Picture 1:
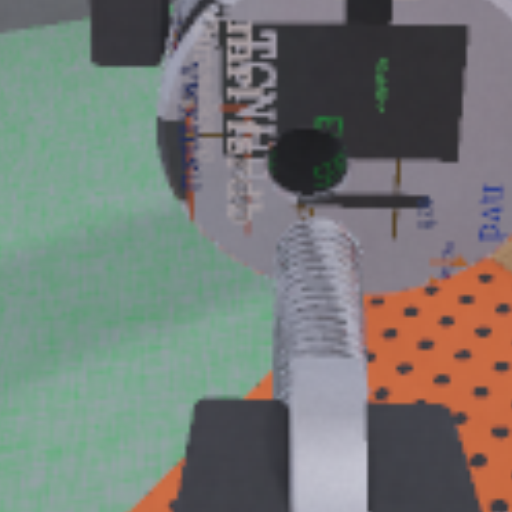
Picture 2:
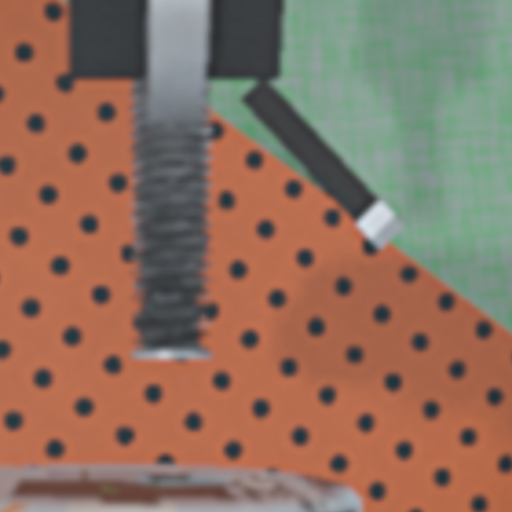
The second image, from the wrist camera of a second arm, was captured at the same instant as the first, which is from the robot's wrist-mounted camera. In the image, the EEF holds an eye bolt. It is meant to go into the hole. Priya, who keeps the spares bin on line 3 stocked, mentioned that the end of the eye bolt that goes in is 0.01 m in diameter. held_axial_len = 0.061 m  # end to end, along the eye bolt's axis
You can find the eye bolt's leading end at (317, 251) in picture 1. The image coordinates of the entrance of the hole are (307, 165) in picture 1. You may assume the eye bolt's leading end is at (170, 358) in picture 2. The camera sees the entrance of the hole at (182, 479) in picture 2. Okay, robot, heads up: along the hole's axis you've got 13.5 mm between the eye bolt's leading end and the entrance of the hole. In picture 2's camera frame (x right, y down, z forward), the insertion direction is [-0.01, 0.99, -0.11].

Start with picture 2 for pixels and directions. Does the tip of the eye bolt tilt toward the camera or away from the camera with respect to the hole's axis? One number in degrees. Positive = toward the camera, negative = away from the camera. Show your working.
If it were straight, the eye bolt would be seen about 90° from end-on
It's seen about 90° from end-on
Its tail end leans 90 - 90 = 0°
=> 0
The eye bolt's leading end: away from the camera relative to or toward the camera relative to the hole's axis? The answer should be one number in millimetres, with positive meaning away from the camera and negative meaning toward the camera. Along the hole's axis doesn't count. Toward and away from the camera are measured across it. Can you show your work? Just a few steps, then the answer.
Picture 2: tip at (170, 358), hole at (182, 479)
Picture 1: tip at (317, 251), hole at (307, 165)
Let g be the gap along the axis, d the offset away from picture 2's camera, and s the offset to the right in picture 2
s ≈ -1.4 mm
In picture 2 it looks 13.7 mm out along the axis: 1.0 g + 0.1 d = 13.7
In picture 1 it looks 9.7 mm out along the axis: 0.57 g + 0.82 d - 0.07 s = 9.7
Solving: g = 13.5 mm, d = 2.3 mm
=> 2.3
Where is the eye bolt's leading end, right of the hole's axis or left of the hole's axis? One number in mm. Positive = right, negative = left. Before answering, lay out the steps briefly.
Tip at (170, 358), hole at (182, 479)
Gap along the axis ≈ 13.5 mm
Pushed straight in, it lands at (170, 477)
Its miss has a component of 12.0 px left
Scale that way ≈ 8.86 px/mm
Offset = 12.0 / 8.86 = 1.4 mm
=> -1.4
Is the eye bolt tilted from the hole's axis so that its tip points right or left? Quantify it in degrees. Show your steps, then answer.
Tip at (170, 358)
30 mm back along its center line: (171, 102)
If it were straight, that would be at (171, 102)
The difference has a component of 0.0 px right
At about 8.49 px/mm, that's 0.0 / 8.49 = 0.0 mm
Its tail end leans asin(0.0 / 30) = 0° that way
=> 0 degrees
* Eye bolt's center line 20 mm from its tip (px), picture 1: (319, 374)
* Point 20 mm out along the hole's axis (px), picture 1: (308, 270)
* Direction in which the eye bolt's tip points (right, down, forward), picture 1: [0.05, -0.47, 0.88]
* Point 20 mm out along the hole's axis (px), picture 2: (182, 301)
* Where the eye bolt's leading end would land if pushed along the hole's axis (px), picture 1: (316, 182)
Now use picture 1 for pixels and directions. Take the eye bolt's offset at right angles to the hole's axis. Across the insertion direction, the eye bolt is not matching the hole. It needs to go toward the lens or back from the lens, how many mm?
Toward the lens, 2.5 mm.
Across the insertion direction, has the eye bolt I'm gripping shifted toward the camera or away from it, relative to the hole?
It has shifted away from the camera.
